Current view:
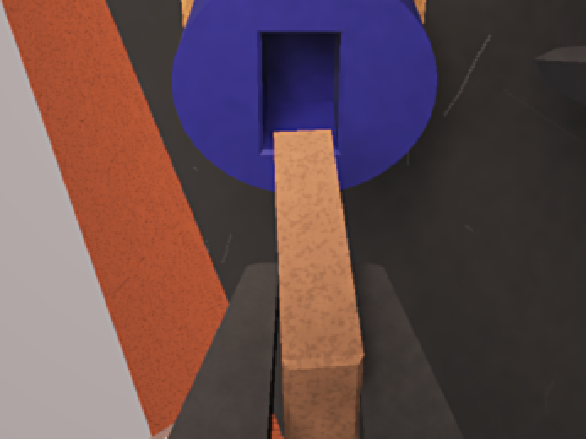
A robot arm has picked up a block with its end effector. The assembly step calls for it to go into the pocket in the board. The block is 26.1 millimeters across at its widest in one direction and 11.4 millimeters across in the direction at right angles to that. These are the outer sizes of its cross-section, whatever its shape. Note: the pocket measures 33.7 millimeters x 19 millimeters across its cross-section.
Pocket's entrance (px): (300, 95)
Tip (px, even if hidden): (302, 176)
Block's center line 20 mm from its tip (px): (309, 254)
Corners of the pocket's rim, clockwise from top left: (261, 34), (341, 34), (337, 151), (263, 151)
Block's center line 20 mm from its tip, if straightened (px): (303, 248)
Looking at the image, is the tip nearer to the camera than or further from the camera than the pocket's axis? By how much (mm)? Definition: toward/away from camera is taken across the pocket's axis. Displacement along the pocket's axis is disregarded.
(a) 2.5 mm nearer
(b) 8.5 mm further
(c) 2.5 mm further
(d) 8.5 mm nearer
c
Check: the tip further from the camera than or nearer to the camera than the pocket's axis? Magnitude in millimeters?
2.5 mm further
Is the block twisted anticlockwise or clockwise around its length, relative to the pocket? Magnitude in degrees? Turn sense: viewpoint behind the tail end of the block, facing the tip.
1° anticlockwise
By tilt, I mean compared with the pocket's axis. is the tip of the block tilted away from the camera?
no
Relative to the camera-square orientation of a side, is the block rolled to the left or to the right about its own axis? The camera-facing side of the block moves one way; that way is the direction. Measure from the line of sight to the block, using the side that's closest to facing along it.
Right
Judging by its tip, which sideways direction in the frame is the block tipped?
Left
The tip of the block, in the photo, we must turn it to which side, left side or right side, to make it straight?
right
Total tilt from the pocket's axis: 6°
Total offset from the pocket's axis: 2.5 mm
